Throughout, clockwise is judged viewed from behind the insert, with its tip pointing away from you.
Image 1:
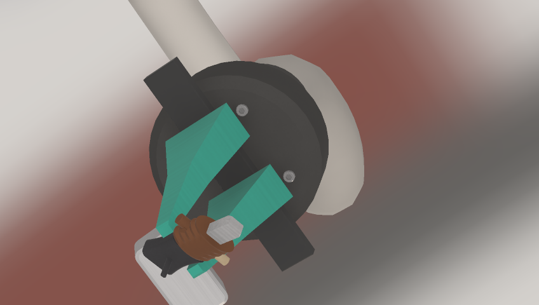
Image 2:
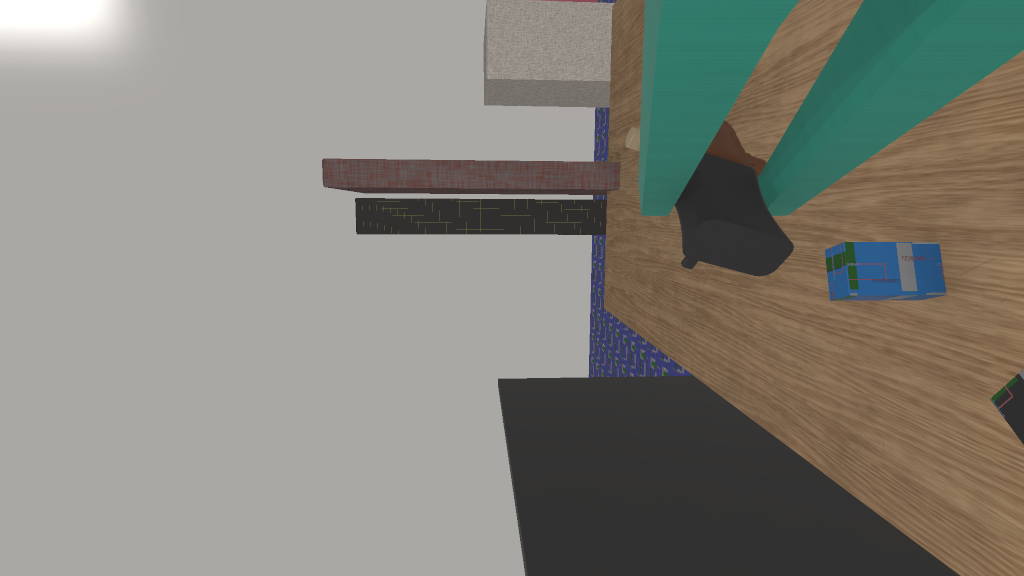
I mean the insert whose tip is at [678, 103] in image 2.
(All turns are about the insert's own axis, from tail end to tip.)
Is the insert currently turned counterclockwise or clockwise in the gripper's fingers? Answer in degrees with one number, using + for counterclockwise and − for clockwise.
-18.9

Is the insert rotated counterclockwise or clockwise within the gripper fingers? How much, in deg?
Clockwise, 18.9 degrees
